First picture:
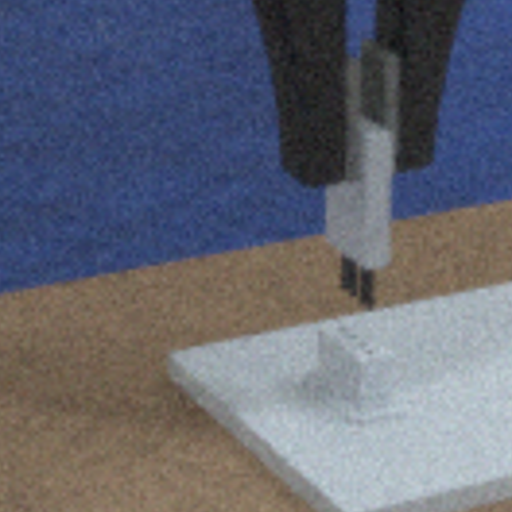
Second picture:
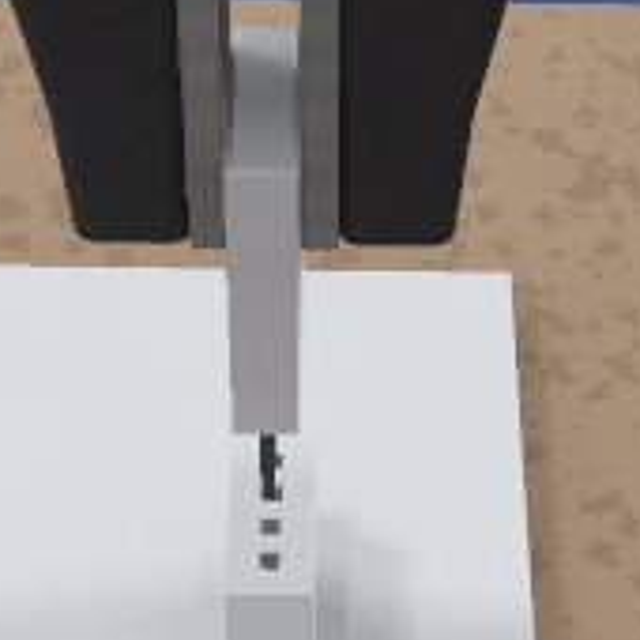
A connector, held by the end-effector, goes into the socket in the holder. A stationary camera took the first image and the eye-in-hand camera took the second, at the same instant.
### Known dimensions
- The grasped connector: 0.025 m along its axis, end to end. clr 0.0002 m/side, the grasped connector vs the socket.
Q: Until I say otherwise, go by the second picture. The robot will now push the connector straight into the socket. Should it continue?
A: Yes. It's lined up and straight, so slide it straight in.
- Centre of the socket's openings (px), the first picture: (356, 340)
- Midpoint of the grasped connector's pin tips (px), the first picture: (357, 299)
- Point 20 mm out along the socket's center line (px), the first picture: (358, 202)
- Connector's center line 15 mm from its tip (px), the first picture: (358, 195)
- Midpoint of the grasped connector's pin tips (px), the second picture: (270, 440)
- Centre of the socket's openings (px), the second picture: (271, 509)
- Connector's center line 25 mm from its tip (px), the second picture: (265, 100)
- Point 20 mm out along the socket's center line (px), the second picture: (266, 263)
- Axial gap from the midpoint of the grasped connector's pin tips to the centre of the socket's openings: 6.1 mm
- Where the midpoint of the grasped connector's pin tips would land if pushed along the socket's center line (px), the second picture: (271, 508)
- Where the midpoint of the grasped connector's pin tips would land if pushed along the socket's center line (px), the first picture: (356, 340)
